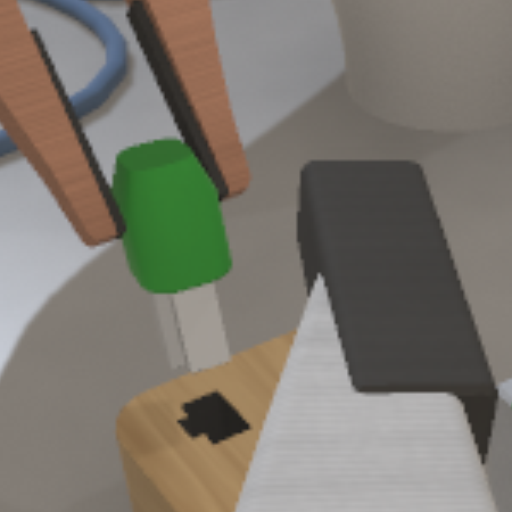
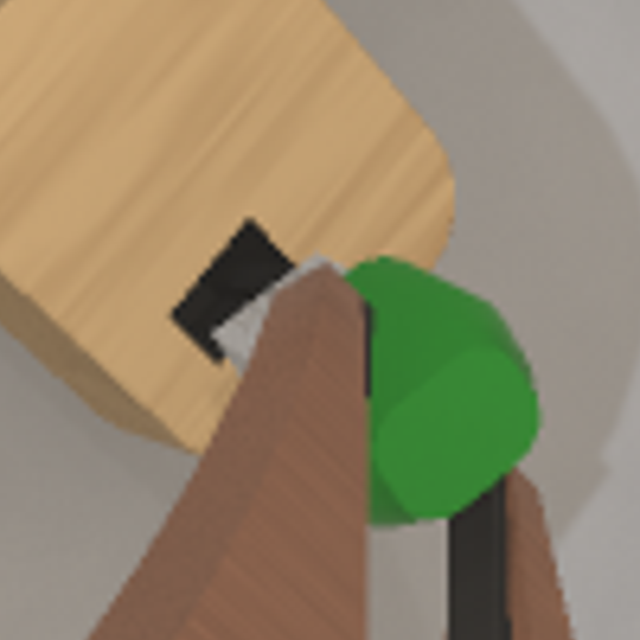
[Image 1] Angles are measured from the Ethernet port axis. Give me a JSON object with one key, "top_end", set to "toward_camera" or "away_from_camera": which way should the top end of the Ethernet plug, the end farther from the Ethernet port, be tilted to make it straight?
{"top_end": "toward_camera"}
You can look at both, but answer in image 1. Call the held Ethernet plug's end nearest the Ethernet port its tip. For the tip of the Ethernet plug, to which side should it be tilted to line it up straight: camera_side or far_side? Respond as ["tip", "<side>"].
["tip", "far_side"]
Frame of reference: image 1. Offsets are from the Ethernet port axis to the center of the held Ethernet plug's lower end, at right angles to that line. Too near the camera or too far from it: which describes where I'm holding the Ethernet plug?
Too far from it.
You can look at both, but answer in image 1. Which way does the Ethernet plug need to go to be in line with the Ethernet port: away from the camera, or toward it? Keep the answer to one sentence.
It needs to go toward the camera.
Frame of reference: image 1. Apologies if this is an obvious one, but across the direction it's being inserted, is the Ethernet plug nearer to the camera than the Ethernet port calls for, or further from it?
further
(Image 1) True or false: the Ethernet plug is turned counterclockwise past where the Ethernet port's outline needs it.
False
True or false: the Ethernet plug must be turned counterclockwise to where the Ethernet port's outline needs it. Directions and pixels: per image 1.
True
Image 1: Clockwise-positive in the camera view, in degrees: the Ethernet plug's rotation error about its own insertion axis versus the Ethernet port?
9°
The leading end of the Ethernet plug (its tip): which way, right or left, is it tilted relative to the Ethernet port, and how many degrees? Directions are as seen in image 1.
Right, 4°
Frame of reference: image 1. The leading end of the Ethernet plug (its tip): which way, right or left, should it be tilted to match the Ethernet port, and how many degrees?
Left, 4°
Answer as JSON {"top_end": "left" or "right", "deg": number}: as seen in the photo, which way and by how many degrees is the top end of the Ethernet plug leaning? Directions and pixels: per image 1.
{"top_end": "left", "deg": 4}
